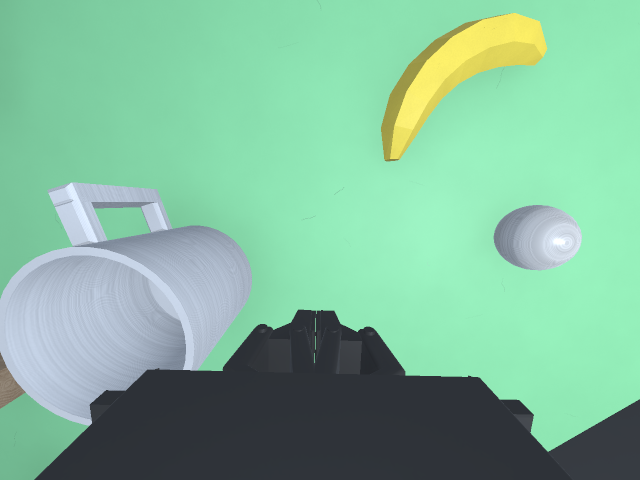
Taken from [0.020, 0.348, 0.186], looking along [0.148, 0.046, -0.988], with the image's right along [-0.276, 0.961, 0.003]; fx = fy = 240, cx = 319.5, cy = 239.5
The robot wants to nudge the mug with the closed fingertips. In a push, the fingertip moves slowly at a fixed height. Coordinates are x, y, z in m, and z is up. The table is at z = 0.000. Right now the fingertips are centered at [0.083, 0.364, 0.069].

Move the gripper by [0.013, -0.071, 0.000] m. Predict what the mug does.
It slides along with almost no turn.

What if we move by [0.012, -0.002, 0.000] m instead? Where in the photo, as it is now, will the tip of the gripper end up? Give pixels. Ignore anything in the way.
[306, 347]

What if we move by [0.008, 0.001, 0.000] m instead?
[314, 342]
